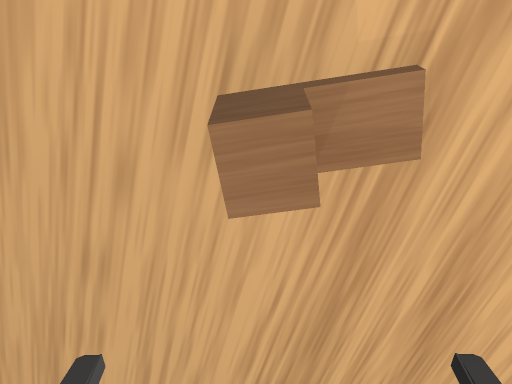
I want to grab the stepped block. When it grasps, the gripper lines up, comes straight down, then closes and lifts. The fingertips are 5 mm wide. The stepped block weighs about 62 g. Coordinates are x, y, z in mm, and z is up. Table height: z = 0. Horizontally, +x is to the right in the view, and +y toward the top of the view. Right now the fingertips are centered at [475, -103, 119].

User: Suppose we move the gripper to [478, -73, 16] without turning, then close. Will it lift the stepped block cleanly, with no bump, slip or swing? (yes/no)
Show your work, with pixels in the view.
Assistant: Open fingertips: [176, 123] and [376, 121]
Their height above the table: 16 mm
Way in: clear.
The fingers overlap it by 27 mm from their tips.
Width at the pads: 41 mm
Once gripped, the pads press on it about 5° from head-on.
Weight: about 62 g
Center of mass: [291, 140], 17 mm horizontally from the middle of where it's gripped
The pads can hold that.
Answer: yes

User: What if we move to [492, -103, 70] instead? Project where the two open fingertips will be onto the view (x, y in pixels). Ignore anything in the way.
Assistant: [194, 248] and [441, 247]

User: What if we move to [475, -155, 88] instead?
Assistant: [155, 379] and [386, 379]
